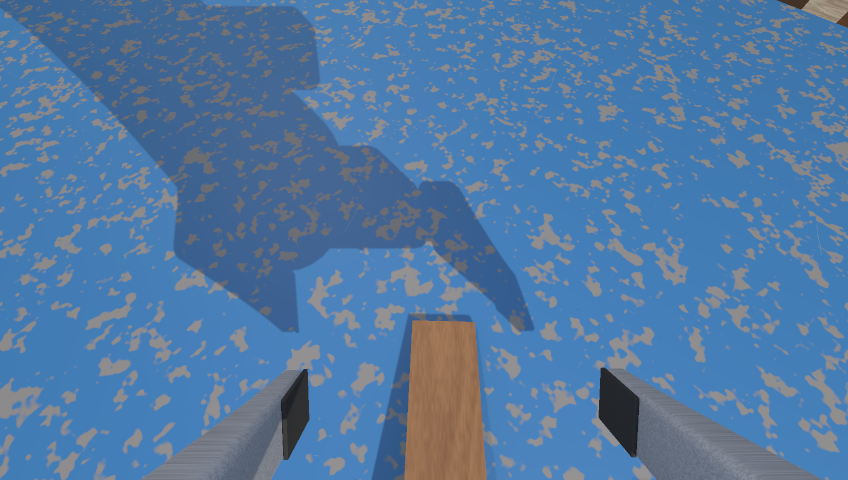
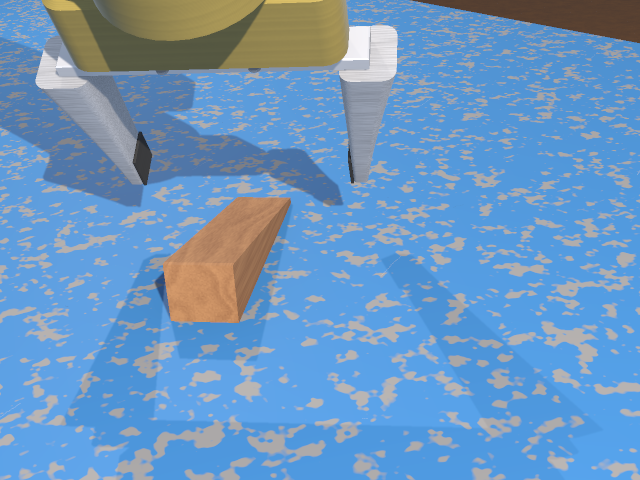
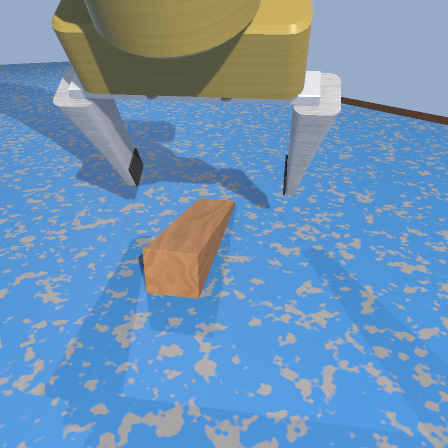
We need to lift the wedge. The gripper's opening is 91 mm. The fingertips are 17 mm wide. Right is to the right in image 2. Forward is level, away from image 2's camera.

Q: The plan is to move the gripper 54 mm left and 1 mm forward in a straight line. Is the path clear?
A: Yes.
